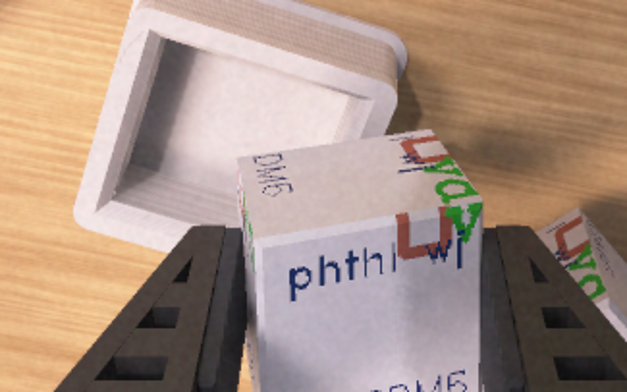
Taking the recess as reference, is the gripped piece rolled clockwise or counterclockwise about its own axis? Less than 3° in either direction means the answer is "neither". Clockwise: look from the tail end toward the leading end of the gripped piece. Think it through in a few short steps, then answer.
Across its leading end, its midline runs from [245, 247] to [424, 216]
Matched to the recess, that would run from [249, 217] to [419, 243]
So it's rolled about 19° counterclockwise
Answer: counterclockwise
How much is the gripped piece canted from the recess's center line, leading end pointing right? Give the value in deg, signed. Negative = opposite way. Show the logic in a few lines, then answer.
Leading end at [337, 231]
20 mm back along its center line: [370, 316]
If it were straight, that would be at [330, 339]
The difference has a component of 36.2 px right
At about 7.34 px/mm, that's 36.2 / 7.34 = 4.9 mm
Its tail end leans asin(4.9 / 20) = 14° that way, so its leading end points left
Answer: -14
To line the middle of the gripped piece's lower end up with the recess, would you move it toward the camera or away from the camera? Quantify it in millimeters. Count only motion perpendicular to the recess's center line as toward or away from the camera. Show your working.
Leading end at [337, 231], recess at [230, 158]
Gap along the axis ≈ 8.3 mm
Pushed straight in, it lands at [339, 195]
Its miss has a component of 19.5 px away from the camera
Scale that way ≈ 4.96 px/mm
Offset = 19.5 / 4.96 = 3.9 mm
Answer: toward, 3.9 mm
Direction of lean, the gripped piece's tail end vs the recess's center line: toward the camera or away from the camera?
toward
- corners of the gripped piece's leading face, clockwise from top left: [241, 159], [423, 132], [424, 296], [249, 332]
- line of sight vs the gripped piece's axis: 35°
